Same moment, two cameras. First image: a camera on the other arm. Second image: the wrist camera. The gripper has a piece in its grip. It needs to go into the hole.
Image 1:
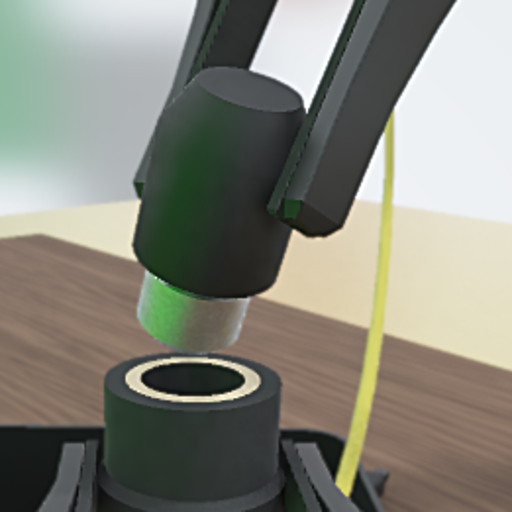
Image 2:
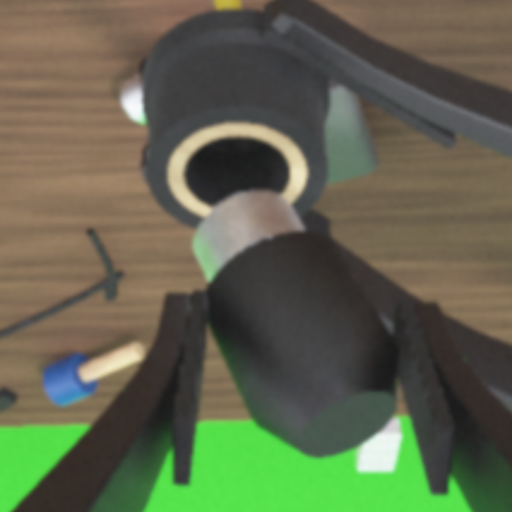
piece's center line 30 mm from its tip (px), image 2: (317, 369)
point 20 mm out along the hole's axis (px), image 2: (239, 271)
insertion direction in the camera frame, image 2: [-0.02, -0.74, 0.68]
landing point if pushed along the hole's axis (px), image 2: (237, 182)
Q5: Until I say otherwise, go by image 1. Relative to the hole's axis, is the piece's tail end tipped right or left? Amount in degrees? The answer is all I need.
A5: right, 12 degrees
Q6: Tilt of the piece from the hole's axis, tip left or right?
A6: left
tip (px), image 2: (237, 219)
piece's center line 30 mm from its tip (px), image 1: (232, 156)
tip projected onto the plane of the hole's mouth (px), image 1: (184, 380)
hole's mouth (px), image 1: (192, 378)
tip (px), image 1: (184, 333)
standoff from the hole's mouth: 8 mm
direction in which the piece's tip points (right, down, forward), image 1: [-0.19, 0.76, 0.62]
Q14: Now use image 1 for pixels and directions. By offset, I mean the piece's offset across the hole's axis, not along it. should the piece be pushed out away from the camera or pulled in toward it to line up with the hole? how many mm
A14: pushed out away from the camera, 1 mm
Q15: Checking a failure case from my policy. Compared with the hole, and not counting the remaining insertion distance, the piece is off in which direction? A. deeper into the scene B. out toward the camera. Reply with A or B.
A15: B
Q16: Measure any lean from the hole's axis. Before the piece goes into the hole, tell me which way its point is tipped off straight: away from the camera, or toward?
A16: Away
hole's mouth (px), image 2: (237, 174)
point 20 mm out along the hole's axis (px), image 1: (195, 256)
